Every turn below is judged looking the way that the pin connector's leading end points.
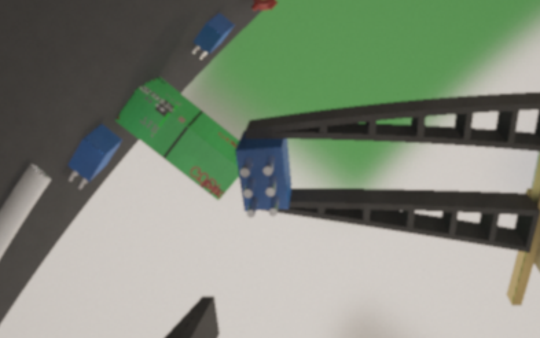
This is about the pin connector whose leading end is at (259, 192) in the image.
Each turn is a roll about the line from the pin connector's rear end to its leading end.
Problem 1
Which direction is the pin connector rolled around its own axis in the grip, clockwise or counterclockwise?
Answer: clockwise
